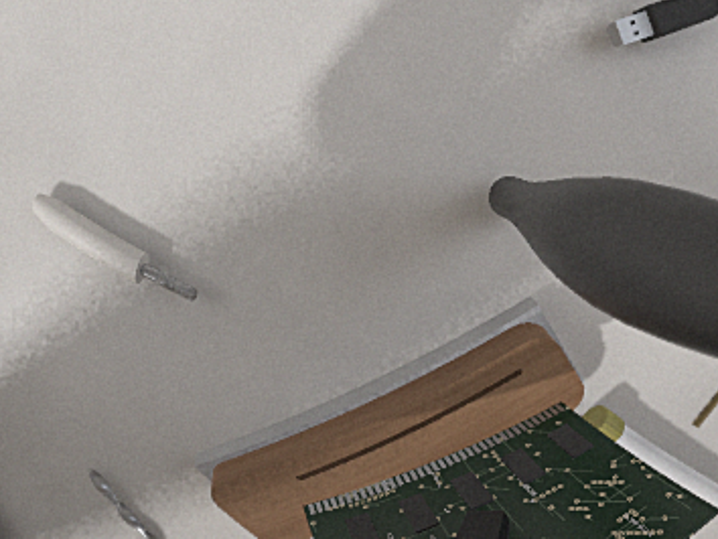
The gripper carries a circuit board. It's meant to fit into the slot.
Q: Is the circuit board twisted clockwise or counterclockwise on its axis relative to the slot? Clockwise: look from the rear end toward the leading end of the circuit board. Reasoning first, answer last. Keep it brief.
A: Across its leading end, its midline runs from [309, 505] to [556, 405]
Matched to the slot, that would run from [329, 526] to [546, 383]
So it's rolled about 15° clockwise
Answer: Clockwise

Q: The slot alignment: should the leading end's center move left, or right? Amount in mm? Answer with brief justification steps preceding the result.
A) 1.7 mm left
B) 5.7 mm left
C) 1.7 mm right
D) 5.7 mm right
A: Leading end at [439, 460], slot at [407, 432]
Gap along the axis ≈ 15.7 mm
Pushed straight in, it lands at [425, 424]
Its miss has a component of 20.0 px right
Scale that way ≈ 3.49 px/mm
Offset = 20.0 / 3.49 = 5.7 mm
Answer: B

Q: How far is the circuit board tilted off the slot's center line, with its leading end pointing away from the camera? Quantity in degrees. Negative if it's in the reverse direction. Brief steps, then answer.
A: If it were straight, the circuit board would be seen about 46° from end-on
It's seen about 44° from end-on
Its rear end leans 46 - 44 = 2° closer to the camera, so its leading end points farther from the camera
Answer: 2

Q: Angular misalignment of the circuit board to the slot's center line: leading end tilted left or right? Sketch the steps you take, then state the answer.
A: Leading end at [439, 460]
10 mm back along its center line: [455, 483]
If it were straight, that would be at [449, 486]
The difference has a component of 6.5 px right
At about 4.06 px/mm, that's 6.5 / 4.06 = 1.6 mm
Its rear end leans asin(1.6 / 10) = 9° that way, so its leading end points left
Answer: Left
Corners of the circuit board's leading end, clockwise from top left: [308, 503], [556, 403], [557, 407], [311, 507]
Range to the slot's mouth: 15.9 cm
